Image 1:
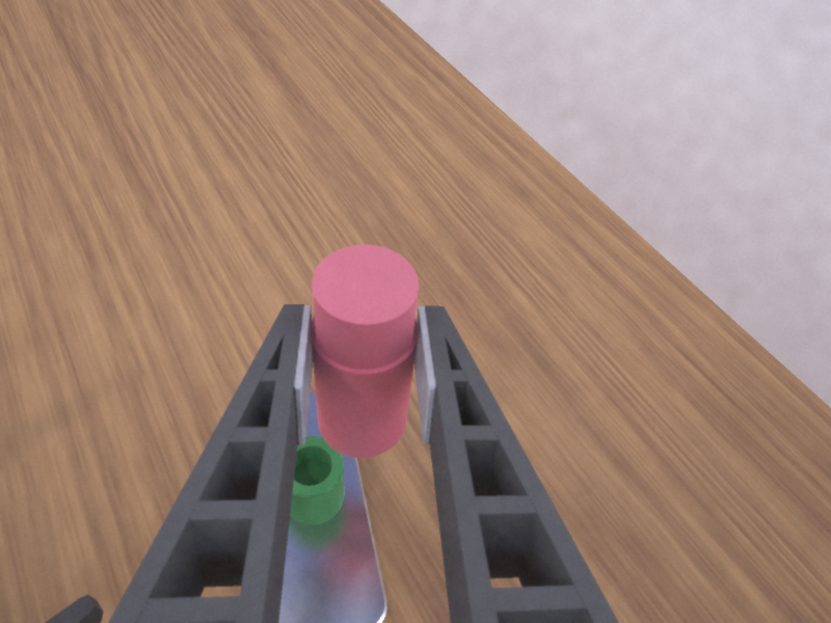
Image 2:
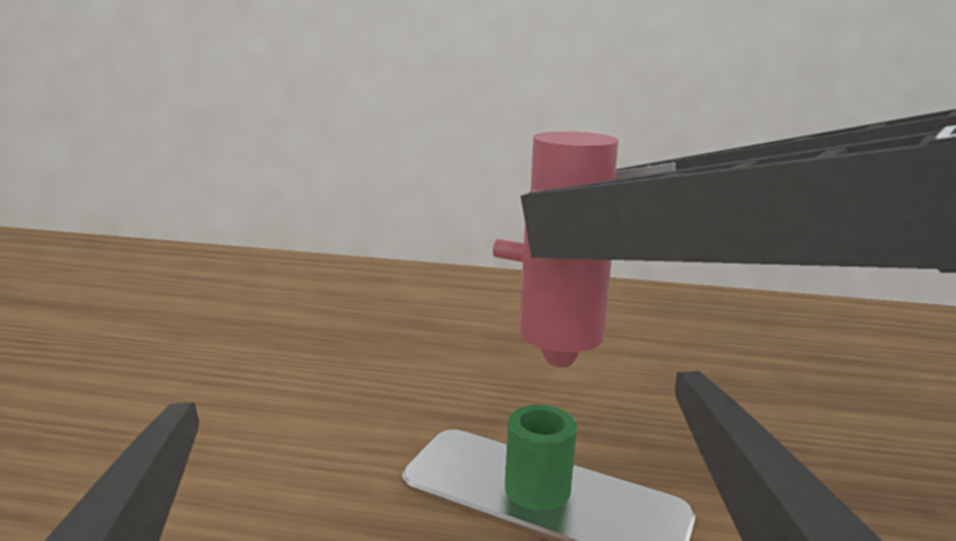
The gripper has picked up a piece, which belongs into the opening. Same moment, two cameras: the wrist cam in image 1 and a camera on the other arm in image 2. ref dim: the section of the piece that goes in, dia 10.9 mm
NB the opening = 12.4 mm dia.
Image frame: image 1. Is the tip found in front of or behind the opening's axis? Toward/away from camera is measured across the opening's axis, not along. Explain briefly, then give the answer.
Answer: Image 1: tip at (362, 433), opening at (310, 465)
Image 2: tip at (559, 361), opening at (542, 421)
Let g be the gap along the axis, d the offset away from image 1's camera, and s the offset to the right in image 1
s ≈ 14.9 mm
In image 1 it looks 6.7 mm out along the axis: 0.43 g + 0.9 d - 0.08 s = 6.7
In image 2 it looks 17.5 mm out along the axis: 0.84 g + 0.24 d + 0.48 s = 17.5
Solving: g = 11.4 mm, d = 3.3 mm
Answer: behind

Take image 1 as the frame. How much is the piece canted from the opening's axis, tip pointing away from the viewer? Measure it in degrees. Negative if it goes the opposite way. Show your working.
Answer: Tip at (362, 433)
50 mm back along its center line: (364, 324)
If it were straight, that would be at (365, 325)
The difference has a component of 1.4 px away from the viewer
At about 3.59 px/mm, that's 1.4 / 3.59 = 0.4 mm
Its back end leans asin(0.4 / 50) = 0° that way
Answer: 0

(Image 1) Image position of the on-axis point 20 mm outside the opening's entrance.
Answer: (307, 432)

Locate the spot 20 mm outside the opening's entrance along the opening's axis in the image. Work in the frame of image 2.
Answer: (547, 356)

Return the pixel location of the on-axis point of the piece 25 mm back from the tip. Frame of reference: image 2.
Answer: (565, 280)

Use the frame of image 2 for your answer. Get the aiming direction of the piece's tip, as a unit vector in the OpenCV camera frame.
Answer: [-0.02, 0.94, 0.35]

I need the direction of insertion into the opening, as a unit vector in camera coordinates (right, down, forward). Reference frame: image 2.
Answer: [-0.03, 0.94, 0.35]

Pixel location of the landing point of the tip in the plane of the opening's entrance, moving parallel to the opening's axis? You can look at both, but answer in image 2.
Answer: (556, 395)

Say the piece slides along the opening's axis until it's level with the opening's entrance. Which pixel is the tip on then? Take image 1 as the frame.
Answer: (361, 451)

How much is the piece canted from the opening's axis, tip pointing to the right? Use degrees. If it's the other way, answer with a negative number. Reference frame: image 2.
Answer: 0
